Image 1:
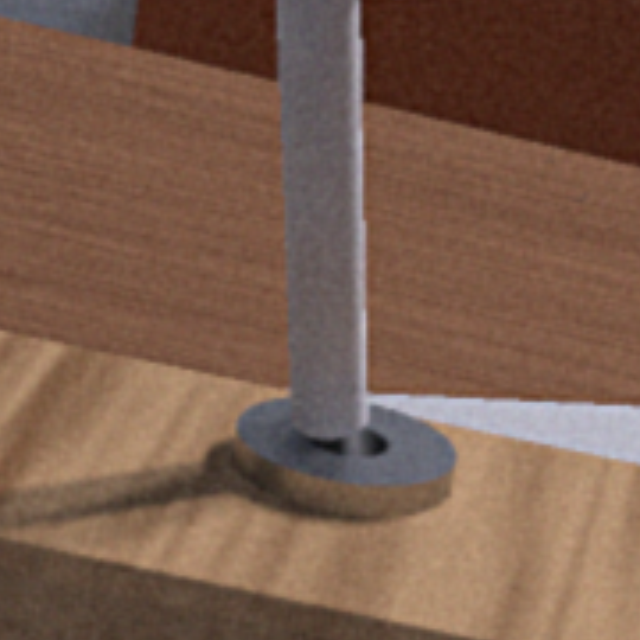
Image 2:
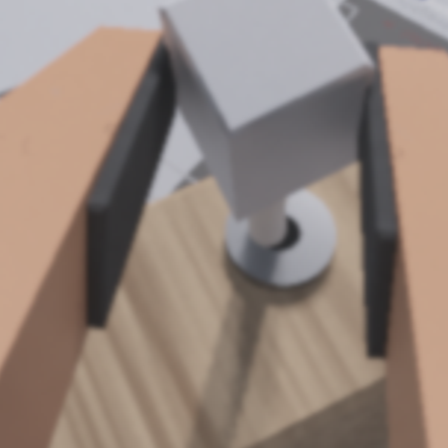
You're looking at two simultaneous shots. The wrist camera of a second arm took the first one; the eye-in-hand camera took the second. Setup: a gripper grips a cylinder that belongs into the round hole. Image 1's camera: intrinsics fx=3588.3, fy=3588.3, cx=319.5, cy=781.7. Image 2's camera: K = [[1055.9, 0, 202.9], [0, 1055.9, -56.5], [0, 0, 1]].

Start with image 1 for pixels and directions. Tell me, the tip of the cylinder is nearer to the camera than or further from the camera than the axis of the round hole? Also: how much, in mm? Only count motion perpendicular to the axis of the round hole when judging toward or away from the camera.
1.2 mm further

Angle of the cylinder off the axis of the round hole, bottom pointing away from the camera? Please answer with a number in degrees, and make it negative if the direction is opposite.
9.6

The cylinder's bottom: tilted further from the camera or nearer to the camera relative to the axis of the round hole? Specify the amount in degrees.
9.6 deg further

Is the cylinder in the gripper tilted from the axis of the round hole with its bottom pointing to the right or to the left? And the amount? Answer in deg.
9.3 deg right

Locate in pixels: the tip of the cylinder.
(329, 419)

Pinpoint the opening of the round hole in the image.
(346, 439)

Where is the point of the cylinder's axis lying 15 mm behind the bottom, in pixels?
(323, 204)

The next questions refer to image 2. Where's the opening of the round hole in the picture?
(280, 232)

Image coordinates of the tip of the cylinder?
(266, 226)

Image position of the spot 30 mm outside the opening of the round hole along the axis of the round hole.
(292, 91)

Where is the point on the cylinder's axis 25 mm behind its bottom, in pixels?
(265, 159)

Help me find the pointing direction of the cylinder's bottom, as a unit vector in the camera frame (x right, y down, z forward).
[0.06, 0.52, 0.85]

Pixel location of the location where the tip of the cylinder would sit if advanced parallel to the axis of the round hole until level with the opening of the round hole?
(266, 229)

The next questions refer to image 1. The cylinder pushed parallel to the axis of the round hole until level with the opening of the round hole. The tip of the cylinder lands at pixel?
(327, 429)
